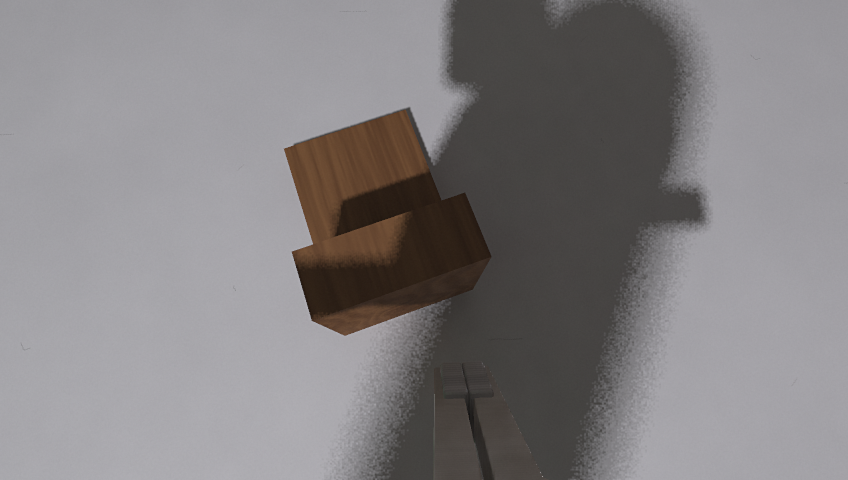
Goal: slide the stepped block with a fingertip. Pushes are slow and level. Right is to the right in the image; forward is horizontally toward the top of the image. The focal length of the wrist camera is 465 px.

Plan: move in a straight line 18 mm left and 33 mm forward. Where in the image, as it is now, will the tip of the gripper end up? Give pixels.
[399, 265]

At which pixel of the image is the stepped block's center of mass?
[386, 244]

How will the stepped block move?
It slides along with almost no turn.

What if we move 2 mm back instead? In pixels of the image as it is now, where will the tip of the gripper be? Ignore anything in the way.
[462, 392]

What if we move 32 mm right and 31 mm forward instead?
[570, 274]

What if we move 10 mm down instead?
[459, 383]

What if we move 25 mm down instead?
[456, 382]

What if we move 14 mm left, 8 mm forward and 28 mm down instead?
[413, 358]

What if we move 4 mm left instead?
[445, 384]
